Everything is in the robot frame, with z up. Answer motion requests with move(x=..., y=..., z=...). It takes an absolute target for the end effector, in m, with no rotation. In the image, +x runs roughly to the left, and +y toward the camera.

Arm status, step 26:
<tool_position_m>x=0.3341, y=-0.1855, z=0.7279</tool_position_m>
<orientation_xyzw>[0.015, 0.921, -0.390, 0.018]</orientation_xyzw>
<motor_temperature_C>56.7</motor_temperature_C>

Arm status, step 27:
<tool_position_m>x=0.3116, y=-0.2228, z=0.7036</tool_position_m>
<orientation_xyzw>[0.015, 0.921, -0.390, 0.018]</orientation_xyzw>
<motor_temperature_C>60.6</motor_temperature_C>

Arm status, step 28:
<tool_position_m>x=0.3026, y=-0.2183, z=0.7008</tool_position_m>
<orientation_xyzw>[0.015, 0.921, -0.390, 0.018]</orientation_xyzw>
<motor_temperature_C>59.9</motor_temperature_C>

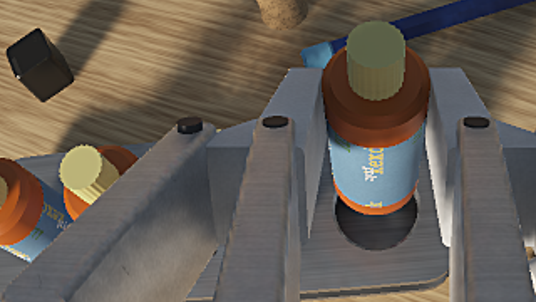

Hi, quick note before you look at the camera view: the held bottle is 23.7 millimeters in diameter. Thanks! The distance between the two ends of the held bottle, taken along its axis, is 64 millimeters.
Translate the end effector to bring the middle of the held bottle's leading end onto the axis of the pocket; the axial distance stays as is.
move(x=0.3030, y=-0.2135, z=0.7008)
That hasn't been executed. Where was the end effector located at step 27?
x=0.3116, y=-0.2228, z=0.7036
